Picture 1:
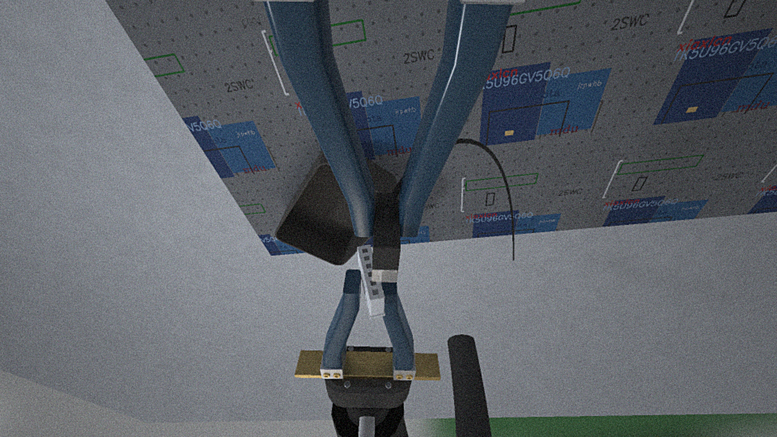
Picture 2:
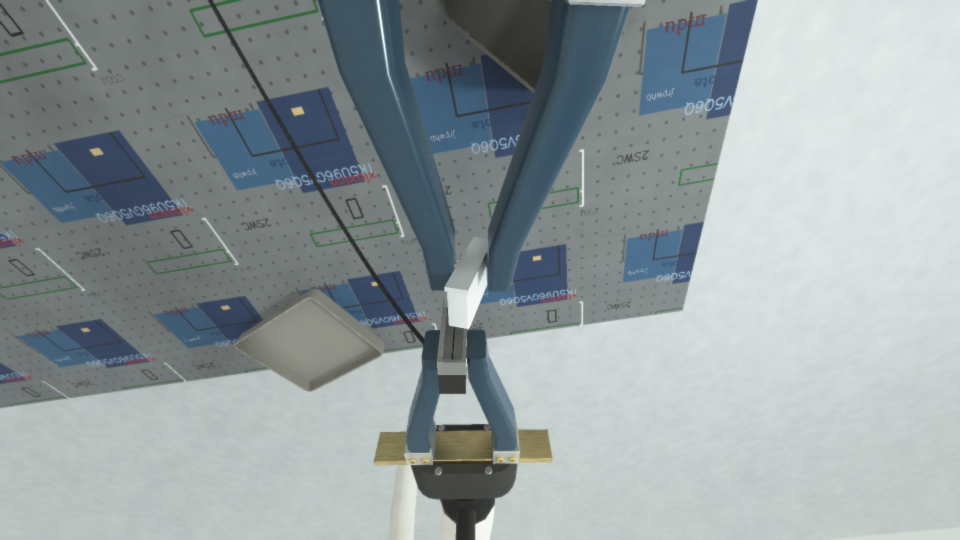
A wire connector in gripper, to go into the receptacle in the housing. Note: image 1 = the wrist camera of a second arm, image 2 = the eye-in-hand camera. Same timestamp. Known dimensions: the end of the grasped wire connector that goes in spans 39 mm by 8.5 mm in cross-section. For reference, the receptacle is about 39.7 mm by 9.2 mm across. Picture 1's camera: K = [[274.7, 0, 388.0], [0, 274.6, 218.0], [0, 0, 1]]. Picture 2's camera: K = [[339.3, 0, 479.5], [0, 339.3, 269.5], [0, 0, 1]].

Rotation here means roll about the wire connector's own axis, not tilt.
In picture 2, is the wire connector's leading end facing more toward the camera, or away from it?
Away
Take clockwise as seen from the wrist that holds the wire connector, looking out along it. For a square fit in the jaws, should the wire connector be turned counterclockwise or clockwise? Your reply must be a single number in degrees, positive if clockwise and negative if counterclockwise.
-15
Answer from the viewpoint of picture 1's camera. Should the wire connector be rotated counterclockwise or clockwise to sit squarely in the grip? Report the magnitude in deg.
Clockwise, 15°
